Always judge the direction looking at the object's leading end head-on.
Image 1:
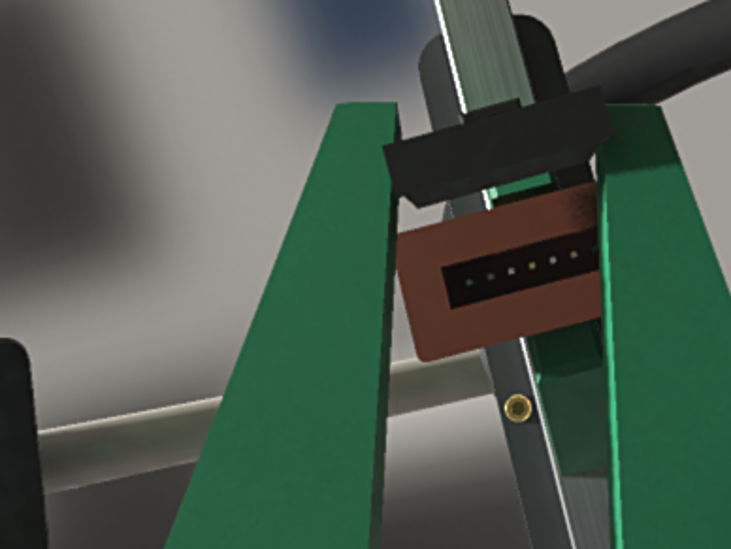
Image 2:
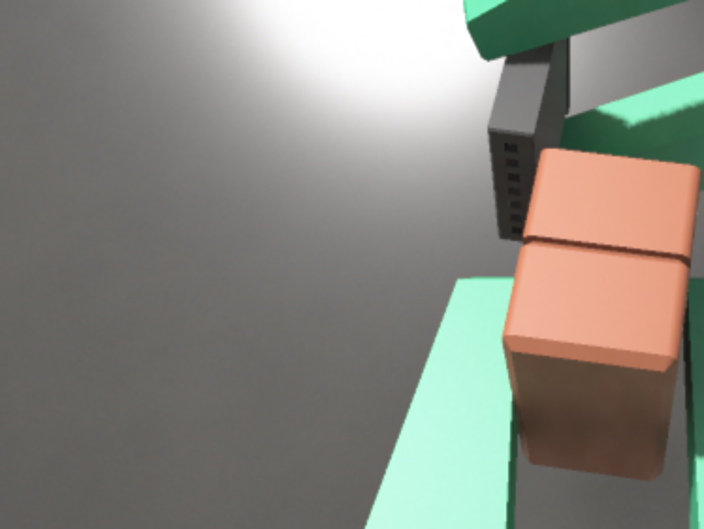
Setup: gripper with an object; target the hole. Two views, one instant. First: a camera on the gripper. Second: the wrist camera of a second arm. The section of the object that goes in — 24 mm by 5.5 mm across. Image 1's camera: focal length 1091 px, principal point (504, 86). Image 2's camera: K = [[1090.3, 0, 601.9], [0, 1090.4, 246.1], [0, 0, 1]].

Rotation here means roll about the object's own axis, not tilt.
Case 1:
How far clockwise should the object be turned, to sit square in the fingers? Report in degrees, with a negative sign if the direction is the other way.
-16
